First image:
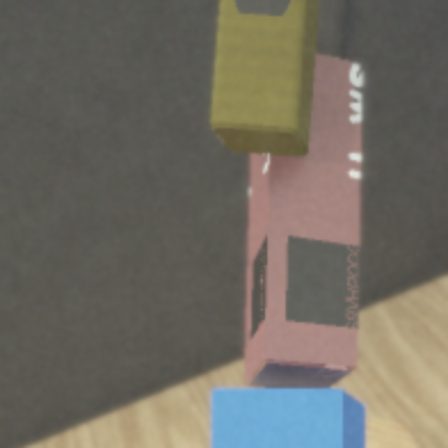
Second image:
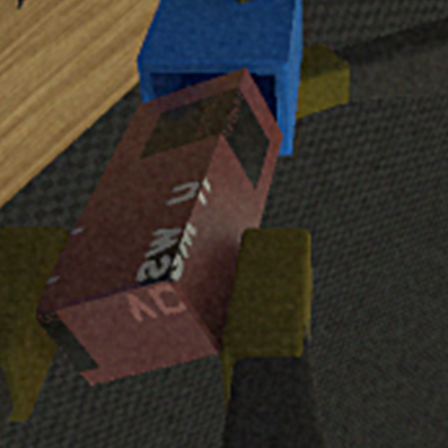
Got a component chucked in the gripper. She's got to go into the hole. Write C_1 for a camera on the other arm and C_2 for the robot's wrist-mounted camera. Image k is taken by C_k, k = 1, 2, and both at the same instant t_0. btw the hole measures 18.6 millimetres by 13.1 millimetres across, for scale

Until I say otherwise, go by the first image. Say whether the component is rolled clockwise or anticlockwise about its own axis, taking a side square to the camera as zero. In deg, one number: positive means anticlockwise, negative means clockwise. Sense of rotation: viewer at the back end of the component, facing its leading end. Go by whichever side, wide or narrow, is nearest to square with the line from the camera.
12
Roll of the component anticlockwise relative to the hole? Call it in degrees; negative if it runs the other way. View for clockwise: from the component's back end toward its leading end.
24
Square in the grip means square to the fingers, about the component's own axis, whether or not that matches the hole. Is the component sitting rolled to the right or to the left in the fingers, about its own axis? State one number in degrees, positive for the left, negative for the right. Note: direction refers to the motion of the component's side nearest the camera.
-23
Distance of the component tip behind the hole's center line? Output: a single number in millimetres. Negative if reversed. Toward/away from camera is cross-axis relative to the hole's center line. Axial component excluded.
0.2
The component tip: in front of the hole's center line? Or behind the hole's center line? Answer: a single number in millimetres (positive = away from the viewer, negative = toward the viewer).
0.2
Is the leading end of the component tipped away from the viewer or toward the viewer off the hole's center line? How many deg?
toward, 5 degrees
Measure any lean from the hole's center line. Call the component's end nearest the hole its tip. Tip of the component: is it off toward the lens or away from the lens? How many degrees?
Toward the lens, 5°
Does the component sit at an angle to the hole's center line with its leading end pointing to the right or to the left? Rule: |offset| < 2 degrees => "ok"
ok
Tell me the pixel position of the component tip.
[298, 379]
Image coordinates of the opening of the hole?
[296, 396]
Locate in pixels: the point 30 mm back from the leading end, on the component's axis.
[302, 178]
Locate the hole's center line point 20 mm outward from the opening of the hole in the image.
[296, 257]
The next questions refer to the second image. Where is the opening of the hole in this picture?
[216, 110]
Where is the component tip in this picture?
[212, 118]
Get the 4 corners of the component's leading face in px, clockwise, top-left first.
[144, 103], [245, 69], [279, 132], [182, 163]
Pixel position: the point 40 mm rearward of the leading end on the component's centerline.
[137, 307]
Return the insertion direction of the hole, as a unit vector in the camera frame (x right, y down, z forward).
[-0.01, -0.58, 0.81]
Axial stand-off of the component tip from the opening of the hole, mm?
2.6 mm
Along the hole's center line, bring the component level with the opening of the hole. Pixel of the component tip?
[214, 109]
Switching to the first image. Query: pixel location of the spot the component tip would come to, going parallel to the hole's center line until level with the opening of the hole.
[297, 396]
